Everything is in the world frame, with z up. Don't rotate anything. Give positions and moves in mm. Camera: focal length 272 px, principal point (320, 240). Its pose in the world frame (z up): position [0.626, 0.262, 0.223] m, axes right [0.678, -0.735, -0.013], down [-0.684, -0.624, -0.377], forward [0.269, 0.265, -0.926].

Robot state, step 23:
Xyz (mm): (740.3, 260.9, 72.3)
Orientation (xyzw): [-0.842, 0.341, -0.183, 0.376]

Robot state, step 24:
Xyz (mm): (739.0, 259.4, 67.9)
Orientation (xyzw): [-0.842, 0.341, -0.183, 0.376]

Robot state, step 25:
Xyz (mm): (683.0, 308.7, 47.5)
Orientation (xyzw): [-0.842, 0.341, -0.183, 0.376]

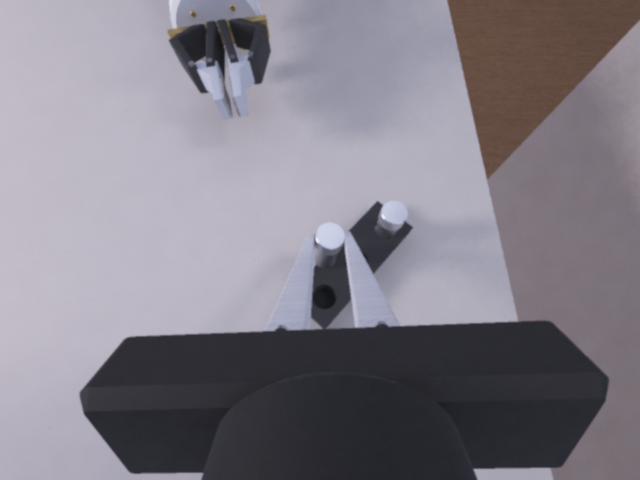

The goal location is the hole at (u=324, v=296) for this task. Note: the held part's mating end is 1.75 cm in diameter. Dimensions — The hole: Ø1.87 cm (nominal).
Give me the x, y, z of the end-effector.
(683.0, 308.7, 47.5)
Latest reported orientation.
[-0.842, 0.341, -0.183, 0.376]
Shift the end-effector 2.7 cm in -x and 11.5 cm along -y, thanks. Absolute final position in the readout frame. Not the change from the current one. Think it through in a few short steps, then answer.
Now at (683.0, 308.7, 47.5)
Move by (-27.0, -115.0, 0.0)
x: 683.0 - 27.0 = 656.0
y: 308.7 - 115.0 = 193.7
z: 47.5 + 0.0 = 47.5
Final answer: (656.0, 193.7, 47.5)
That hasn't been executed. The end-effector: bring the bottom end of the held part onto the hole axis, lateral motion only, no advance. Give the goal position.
(660.2, 288.4, 47.5)
